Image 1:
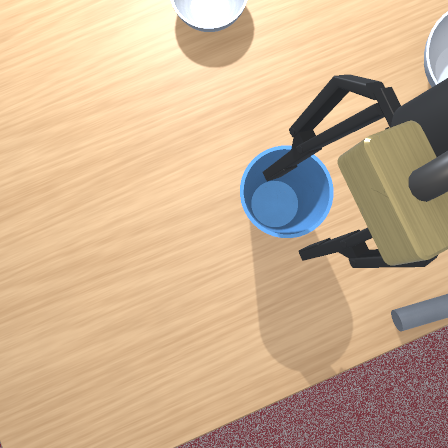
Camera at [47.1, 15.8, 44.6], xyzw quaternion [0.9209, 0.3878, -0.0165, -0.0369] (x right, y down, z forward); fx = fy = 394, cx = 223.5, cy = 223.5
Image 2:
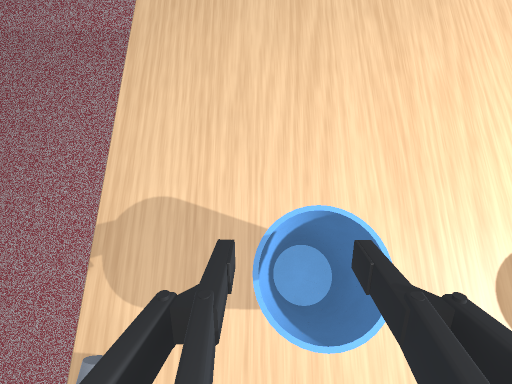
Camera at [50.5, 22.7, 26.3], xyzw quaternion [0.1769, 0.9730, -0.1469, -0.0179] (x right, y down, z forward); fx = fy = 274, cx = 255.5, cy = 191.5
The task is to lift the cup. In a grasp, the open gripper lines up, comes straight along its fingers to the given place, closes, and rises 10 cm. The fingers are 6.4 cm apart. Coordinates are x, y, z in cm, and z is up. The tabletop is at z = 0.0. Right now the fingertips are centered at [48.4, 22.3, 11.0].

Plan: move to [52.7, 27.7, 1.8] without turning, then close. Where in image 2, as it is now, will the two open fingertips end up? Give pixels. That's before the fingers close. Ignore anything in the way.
[217, 346] and [297, 346]

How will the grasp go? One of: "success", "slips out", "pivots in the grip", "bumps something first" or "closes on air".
closes on air

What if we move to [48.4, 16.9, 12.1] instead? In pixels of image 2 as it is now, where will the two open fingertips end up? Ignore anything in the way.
[202, 160] and [315, 160]

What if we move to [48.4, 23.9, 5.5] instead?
[249, 280] and [338, 280]

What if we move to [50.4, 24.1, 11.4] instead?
[208, 300] and [334, 301]

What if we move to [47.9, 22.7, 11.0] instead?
[245, 257] and [363, 258]
